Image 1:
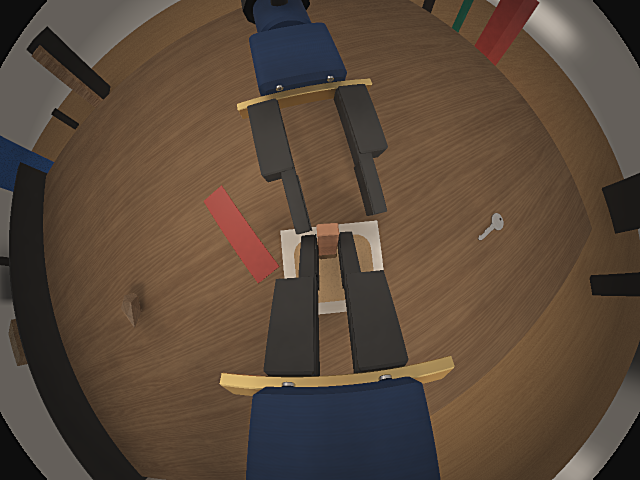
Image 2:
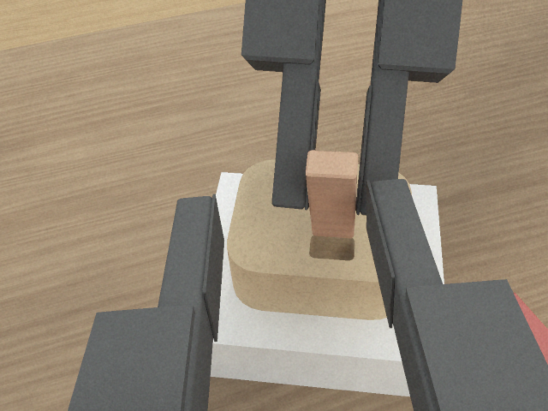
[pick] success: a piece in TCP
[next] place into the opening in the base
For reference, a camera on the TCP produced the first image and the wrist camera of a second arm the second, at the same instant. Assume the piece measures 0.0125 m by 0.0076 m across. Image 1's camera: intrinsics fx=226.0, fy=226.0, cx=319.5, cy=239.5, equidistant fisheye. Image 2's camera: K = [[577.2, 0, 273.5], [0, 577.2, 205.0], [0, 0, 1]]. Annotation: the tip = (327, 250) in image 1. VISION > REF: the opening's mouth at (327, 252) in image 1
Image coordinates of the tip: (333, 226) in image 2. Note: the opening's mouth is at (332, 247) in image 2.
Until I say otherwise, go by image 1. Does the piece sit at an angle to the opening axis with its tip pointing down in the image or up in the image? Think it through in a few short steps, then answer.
Tip at (327, 250)
30 mm back along its center line: (327, 233)
If it were straight, that would be at (326, 245)
The difference has a component of 12.1 px up in the image
At about 1.69 px/mm, that's 12.1 / 1.69 = 7.2 mm
Its rear end leans asin(7.2 / 30) = 14° that way, so its tip points down in the image
Answer: down
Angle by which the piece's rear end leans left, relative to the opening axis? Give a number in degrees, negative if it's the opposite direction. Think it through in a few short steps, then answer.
Tip at (327, 250)
30 mm back along its center line: (327, 233)
If it were straight, that would be at (326, 245)
The difference has a component of 0.8 px right
At about 1.7 px/mm, that's 0.8 / 1.7 = 0.5 mm
Its rear end leans asin(0.5 / 30) = 1° that way, so its tip points left
Answer: -1
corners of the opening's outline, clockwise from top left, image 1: (317, 247), (335, 245), (337, 257), (318, 259)
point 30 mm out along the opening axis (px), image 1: (327, 249)
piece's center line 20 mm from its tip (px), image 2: (332, 195)
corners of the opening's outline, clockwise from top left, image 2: (311, 234), (355, 237), (354, 261), (308, 257)
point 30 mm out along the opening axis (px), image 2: (336, 183)
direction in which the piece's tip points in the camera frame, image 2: [0.10, 0.45, 0.88]
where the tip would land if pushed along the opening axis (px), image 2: (332, 250)
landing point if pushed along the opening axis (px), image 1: (327, 251)
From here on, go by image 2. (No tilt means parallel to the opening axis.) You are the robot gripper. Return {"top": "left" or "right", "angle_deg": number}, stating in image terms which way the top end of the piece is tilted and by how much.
{"top": "left", "angle_deg": 2}
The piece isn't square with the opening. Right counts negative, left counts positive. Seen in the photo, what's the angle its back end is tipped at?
2°
